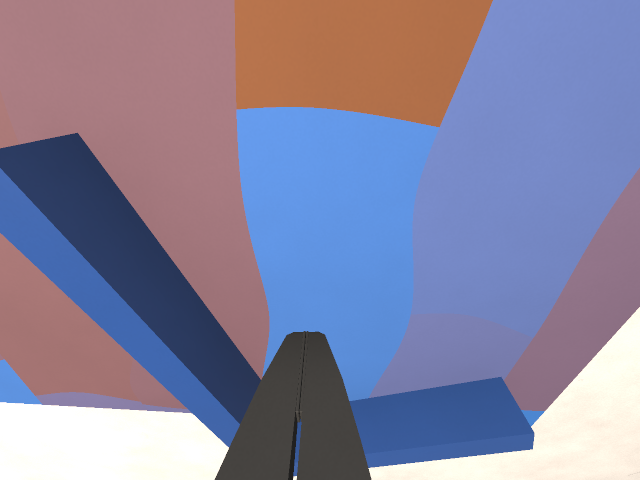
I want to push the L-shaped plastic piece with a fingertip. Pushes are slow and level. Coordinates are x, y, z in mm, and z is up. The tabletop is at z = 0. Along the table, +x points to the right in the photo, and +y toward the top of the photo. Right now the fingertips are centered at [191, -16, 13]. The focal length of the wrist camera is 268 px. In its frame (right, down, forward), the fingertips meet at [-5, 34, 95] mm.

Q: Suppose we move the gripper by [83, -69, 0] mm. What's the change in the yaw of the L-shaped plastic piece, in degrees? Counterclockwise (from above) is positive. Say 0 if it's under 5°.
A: -13

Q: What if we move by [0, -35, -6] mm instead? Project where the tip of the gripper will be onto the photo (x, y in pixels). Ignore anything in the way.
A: [309, 379]

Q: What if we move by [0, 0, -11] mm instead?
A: [308, 311]

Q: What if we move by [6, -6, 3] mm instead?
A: [324, 355]

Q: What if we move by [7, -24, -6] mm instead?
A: [324, 362]

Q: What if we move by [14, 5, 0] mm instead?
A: [345, 326]
